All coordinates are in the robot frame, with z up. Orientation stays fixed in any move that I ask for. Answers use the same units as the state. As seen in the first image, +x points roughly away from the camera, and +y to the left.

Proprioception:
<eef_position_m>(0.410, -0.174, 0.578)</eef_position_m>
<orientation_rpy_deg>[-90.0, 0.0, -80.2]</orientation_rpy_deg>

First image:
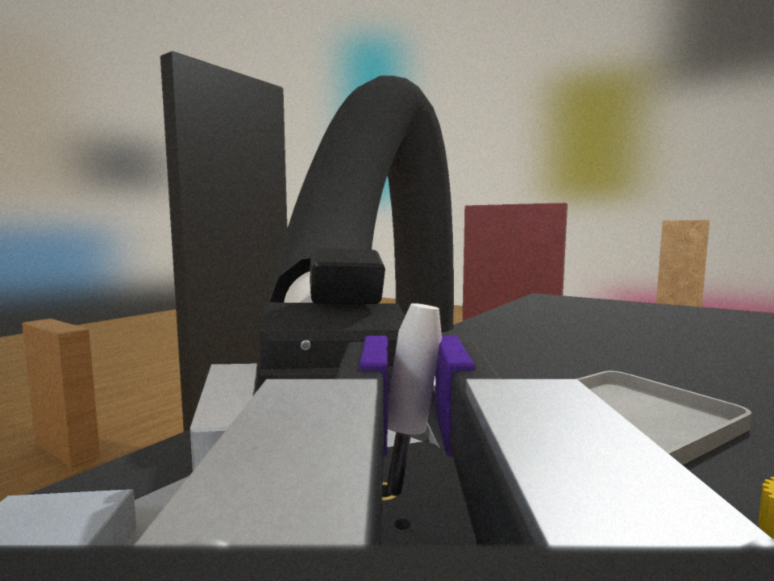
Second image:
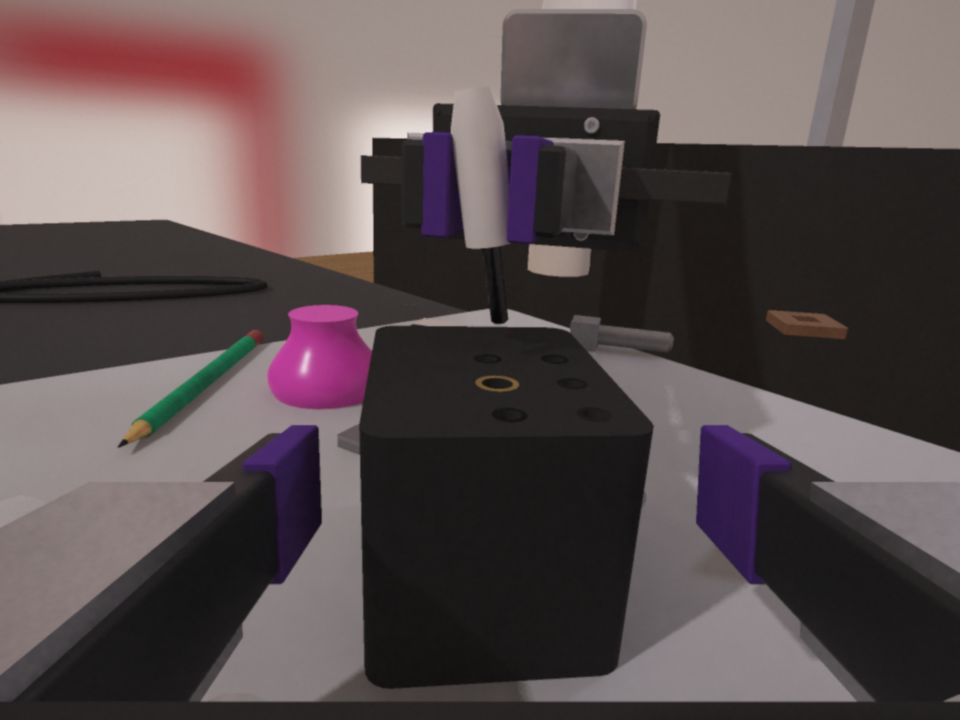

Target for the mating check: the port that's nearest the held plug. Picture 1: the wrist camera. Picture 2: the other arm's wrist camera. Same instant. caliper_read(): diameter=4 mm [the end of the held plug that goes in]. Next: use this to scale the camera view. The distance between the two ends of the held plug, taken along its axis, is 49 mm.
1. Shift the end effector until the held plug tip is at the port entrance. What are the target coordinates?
(0.411, -0.176, 0.569)
